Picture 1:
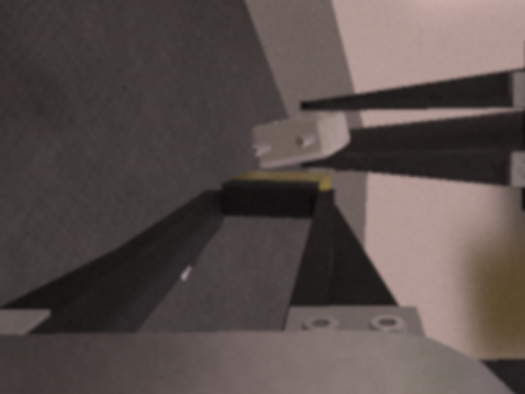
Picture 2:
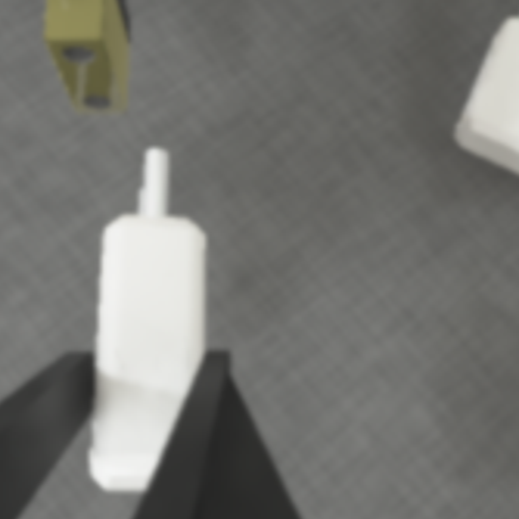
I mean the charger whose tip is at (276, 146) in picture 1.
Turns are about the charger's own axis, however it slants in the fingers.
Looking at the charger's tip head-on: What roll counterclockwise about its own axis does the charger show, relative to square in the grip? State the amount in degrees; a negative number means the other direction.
12

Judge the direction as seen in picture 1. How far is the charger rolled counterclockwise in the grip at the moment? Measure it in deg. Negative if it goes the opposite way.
12

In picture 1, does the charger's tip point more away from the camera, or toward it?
toward

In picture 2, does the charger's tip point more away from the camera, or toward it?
away
